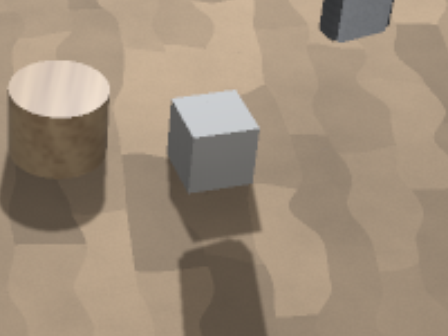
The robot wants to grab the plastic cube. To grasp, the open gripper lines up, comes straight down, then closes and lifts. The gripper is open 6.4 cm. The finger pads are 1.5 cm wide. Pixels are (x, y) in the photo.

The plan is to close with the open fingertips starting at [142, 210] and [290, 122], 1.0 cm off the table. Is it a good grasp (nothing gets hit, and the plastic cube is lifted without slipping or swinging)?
Yes
